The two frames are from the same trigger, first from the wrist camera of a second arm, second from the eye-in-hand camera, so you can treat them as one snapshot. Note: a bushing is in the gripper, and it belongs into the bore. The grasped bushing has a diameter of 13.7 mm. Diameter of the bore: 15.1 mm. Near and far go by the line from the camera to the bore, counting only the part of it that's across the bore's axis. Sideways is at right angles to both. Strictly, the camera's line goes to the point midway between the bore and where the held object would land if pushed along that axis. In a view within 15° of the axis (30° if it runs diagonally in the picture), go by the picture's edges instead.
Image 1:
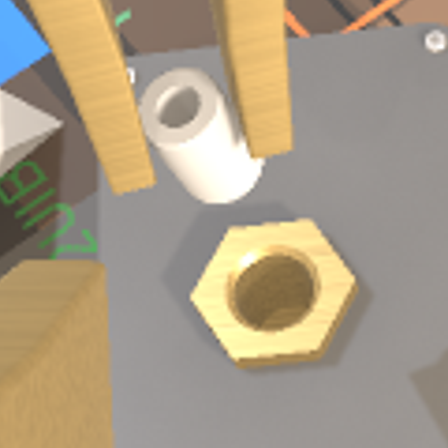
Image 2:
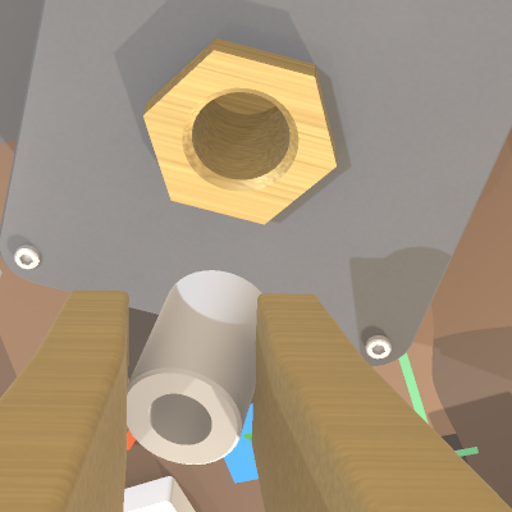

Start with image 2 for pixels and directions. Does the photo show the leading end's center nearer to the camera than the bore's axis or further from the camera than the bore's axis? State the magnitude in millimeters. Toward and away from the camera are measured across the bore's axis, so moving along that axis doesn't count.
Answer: 0.0 mm

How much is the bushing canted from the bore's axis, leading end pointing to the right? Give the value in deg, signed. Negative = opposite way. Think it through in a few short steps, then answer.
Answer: Leading end at [219, 317]
10 mm back along its center line: [200, 366]
If it were straight, that would be at [213, 367]
The difference has a component of 13.1 px to the left
At about 8.63 px/mm, that's 13.1 / 8.63 = 1.5 mm
Its tail end leans asin(1.5 / 10) = 9° that way, so its leading end points to the right
=> 9
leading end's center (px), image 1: [222, 164]
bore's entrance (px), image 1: [272, 288]
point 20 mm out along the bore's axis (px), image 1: [253, 238]
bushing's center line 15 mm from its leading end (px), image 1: [189, 121]
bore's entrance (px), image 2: [240, 141]
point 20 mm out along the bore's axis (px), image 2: [232, 208]
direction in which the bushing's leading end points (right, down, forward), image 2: [0.26, -0.56, 0.79]
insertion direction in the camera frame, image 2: [0.12, -0.57, 0.81]
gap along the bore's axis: 45.9 mm
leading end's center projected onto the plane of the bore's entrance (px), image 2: [238, 141]
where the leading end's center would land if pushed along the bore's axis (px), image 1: [271, 288]

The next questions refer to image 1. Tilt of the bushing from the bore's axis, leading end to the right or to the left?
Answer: right

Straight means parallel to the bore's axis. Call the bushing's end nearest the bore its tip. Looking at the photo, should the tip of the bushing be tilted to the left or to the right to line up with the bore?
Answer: To the left.
